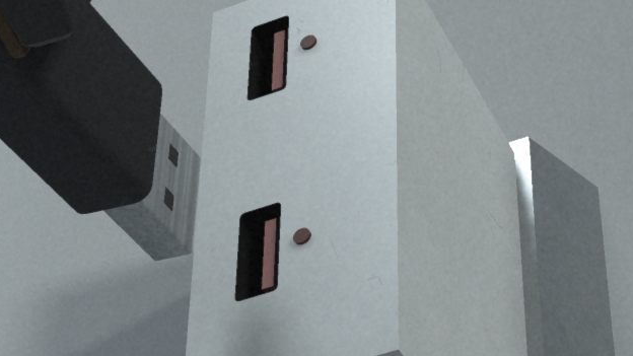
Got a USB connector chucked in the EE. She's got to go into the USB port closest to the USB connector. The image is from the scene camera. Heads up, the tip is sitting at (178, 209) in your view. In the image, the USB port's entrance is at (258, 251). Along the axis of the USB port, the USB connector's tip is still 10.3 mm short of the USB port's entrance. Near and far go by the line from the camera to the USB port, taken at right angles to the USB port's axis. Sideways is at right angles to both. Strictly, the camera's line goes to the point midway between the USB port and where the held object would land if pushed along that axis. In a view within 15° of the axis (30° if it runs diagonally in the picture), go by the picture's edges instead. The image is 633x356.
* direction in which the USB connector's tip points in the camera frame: [0.40, 0.47, 0.78]
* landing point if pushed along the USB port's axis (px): (225, 267)
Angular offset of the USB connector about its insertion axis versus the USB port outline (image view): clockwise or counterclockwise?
clockwise
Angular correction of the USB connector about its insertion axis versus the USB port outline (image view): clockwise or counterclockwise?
counterclockwise
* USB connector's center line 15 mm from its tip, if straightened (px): (104, 117)
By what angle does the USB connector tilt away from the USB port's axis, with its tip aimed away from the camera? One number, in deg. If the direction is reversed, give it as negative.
8
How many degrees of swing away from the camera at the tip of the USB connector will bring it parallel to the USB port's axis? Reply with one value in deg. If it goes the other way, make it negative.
-8
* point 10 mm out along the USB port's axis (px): (214, 194)
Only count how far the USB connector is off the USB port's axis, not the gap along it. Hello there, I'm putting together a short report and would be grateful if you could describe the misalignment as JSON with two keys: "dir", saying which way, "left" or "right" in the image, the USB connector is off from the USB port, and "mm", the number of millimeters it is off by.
{"dir": "left", "mm": 4}
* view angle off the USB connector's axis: 44°
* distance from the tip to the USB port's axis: 4 mm
